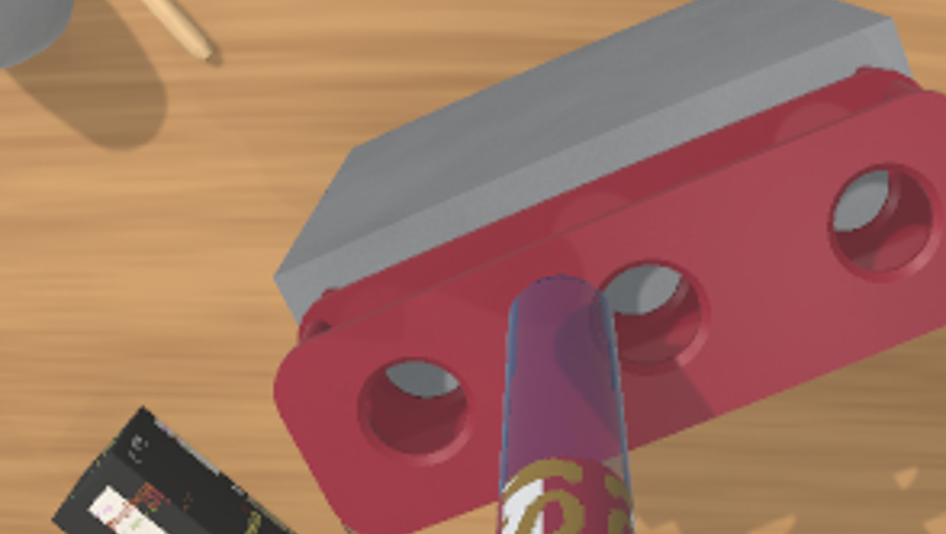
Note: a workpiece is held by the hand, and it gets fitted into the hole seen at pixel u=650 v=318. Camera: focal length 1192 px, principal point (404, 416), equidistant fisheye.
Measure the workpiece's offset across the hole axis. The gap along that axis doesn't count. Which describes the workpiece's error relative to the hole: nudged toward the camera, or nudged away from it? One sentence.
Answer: It's nudged toward the camera.
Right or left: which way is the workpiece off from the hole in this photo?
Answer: It's off to the left.
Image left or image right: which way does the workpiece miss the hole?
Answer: Image left
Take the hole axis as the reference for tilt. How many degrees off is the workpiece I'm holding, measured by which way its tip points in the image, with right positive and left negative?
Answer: 3°
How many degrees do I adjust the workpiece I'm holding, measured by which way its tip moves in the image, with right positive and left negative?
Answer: -3°
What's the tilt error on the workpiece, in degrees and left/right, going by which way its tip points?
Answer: 3° right
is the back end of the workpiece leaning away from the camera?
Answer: yes
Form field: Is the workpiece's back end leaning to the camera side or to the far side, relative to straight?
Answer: The back end leans 8° to the far side.
